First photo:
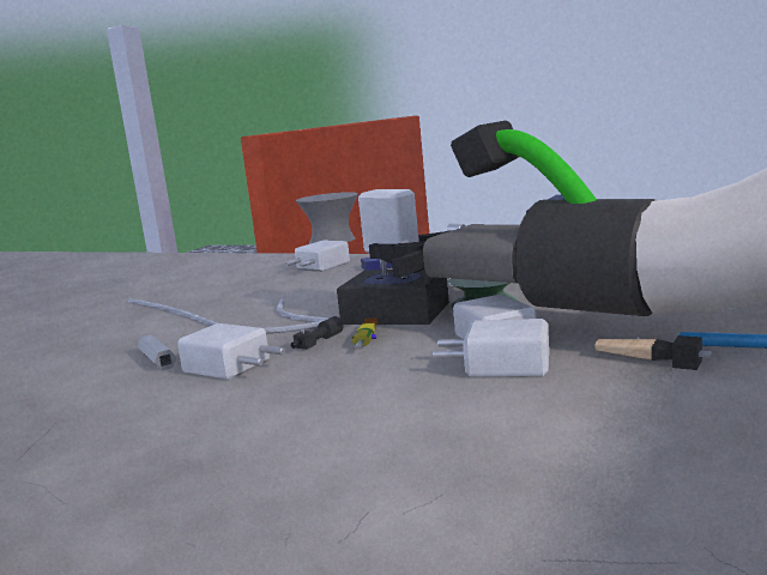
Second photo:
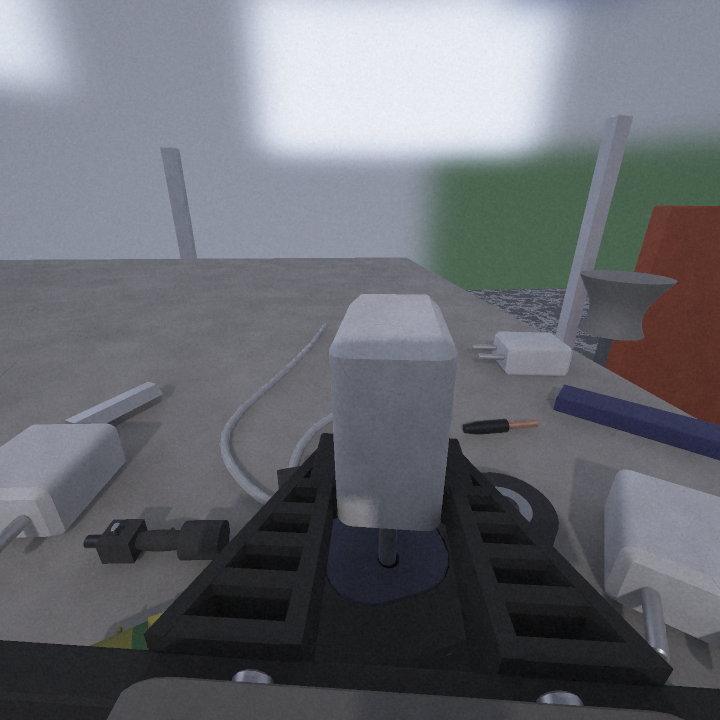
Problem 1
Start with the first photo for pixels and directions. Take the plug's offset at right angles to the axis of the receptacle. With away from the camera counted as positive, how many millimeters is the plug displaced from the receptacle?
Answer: 2.5 mm

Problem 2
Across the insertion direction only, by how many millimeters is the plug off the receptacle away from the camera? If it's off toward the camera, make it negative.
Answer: +2.5 mm

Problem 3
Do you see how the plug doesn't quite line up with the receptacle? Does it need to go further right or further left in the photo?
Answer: It needs to go further left.

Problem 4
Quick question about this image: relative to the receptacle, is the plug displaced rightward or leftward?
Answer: It's displaced rightward.
